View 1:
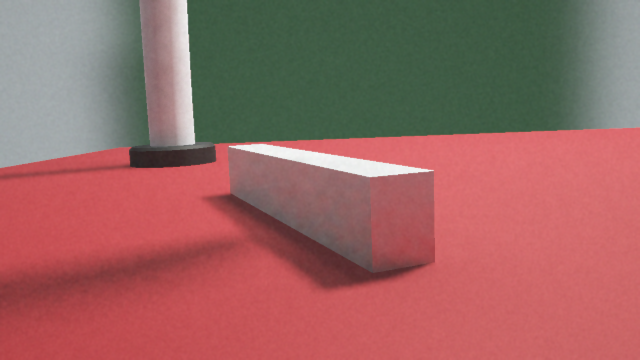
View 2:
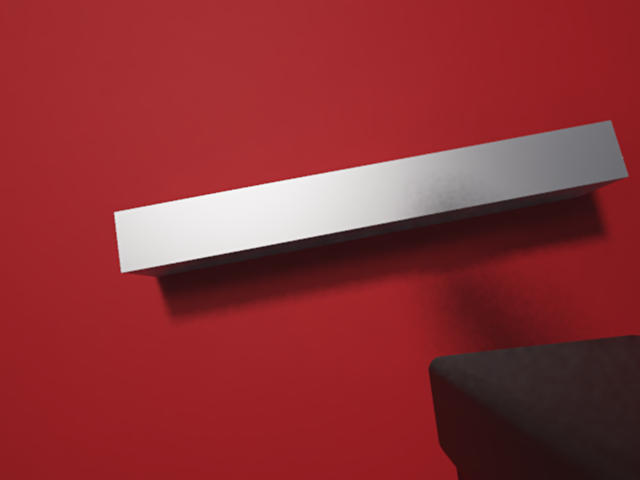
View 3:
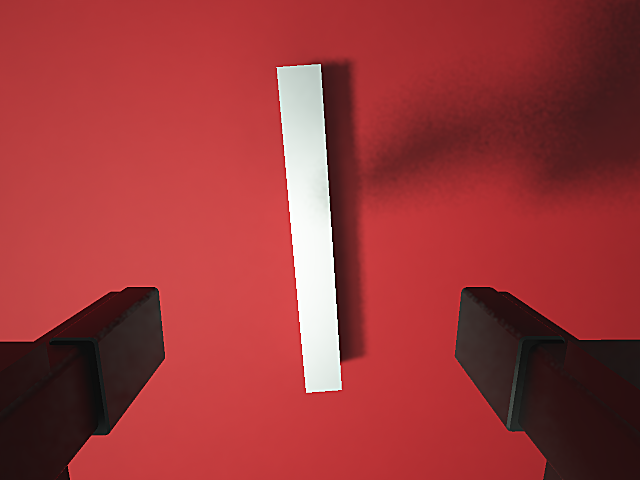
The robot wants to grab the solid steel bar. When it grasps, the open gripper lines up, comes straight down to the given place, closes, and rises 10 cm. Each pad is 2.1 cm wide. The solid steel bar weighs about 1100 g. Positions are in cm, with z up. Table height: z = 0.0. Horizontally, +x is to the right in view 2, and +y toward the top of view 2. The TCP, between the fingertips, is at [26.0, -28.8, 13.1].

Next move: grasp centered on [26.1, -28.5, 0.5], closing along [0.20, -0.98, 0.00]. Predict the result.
It's held firmly, and lifts cleanly.
